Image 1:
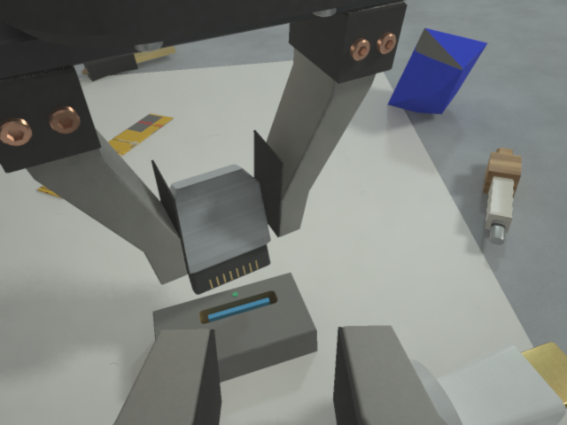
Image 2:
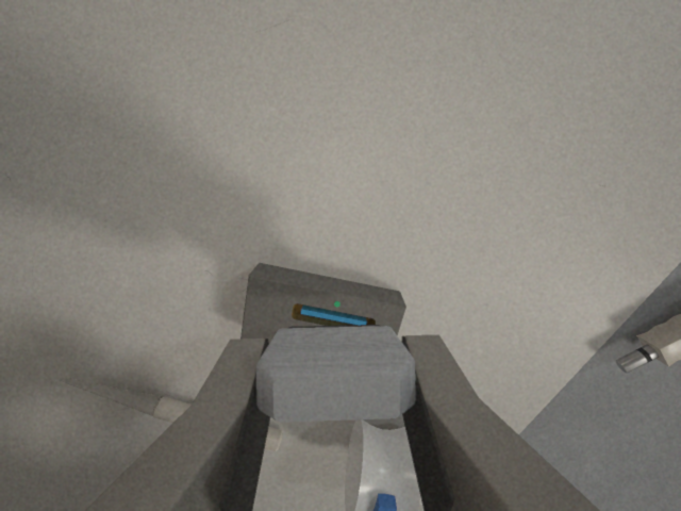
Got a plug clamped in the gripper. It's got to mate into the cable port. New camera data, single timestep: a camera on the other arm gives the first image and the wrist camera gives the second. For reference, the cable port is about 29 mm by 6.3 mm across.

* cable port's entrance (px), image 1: [238, 306]
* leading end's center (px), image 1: [232, 276]
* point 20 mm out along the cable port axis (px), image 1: [230, 269]
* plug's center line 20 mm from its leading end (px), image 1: [219, 225]
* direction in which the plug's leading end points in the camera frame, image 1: [0.17, 0.90, 0.40]
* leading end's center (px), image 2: [334, 335]
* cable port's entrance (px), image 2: [333, 319]
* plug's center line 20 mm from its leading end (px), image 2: [335, 360]
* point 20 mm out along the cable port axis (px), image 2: [331, 355]
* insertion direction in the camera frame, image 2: [0.02, -0.31, 0.95]
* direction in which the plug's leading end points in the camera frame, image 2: [-0.03, -0.03, 1.00]
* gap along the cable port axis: 13.8 mm
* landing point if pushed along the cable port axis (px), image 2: [336, 312]
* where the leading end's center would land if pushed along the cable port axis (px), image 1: [238, 301]
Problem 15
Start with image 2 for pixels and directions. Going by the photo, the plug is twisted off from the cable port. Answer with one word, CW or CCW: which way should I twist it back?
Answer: CW
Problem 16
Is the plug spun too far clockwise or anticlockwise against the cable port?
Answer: anticlockwise
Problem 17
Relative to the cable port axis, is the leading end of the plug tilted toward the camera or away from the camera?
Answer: away
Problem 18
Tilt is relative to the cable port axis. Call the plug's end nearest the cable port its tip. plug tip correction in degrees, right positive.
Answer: 1.5
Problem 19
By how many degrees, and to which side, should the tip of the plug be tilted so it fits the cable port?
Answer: 1.5° to the right
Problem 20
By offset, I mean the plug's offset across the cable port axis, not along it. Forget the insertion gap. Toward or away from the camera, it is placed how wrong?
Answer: Too much toward the camera
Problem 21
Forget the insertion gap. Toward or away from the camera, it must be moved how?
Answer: Away from the camera
